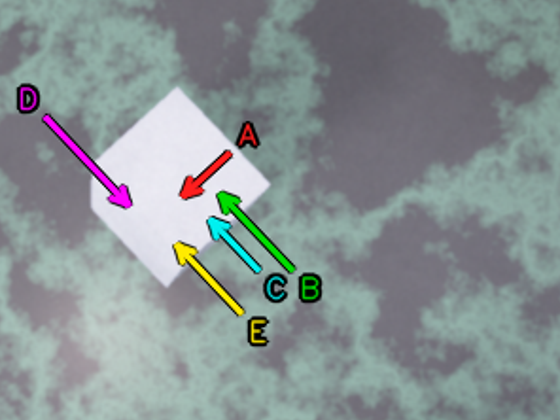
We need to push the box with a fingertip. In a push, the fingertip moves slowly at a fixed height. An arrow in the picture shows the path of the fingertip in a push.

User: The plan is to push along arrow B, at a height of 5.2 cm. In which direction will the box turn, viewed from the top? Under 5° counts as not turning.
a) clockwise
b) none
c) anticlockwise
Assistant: c
